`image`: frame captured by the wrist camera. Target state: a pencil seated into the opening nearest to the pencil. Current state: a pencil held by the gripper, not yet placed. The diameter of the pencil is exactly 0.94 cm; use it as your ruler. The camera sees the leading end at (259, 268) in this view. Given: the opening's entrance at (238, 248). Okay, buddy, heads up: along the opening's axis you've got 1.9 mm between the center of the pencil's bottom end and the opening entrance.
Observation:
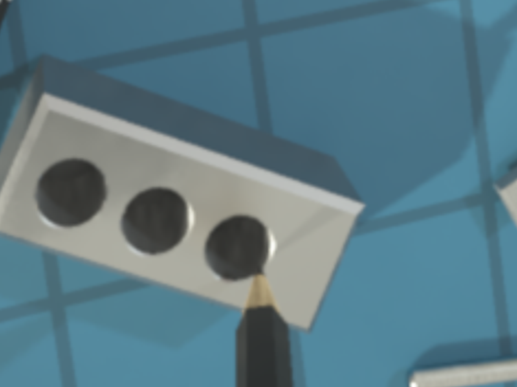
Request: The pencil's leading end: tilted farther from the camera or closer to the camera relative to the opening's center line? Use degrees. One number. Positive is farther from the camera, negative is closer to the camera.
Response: 4
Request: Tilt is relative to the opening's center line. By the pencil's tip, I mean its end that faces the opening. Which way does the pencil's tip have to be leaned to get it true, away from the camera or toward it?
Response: Toward
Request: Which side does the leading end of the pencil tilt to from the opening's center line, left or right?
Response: Right
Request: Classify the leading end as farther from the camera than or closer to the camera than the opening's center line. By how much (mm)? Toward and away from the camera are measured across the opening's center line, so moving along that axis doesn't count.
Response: 4.2 mm farther
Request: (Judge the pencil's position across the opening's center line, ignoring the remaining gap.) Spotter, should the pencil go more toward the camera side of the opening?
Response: Yes
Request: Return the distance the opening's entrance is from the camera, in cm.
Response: 23.1 cm
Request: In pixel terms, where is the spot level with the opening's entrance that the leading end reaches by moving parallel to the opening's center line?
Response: (257, 262)
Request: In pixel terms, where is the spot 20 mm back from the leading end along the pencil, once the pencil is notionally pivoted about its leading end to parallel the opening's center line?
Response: (282, 328)
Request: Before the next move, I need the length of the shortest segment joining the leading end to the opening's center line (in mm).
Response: 4.9
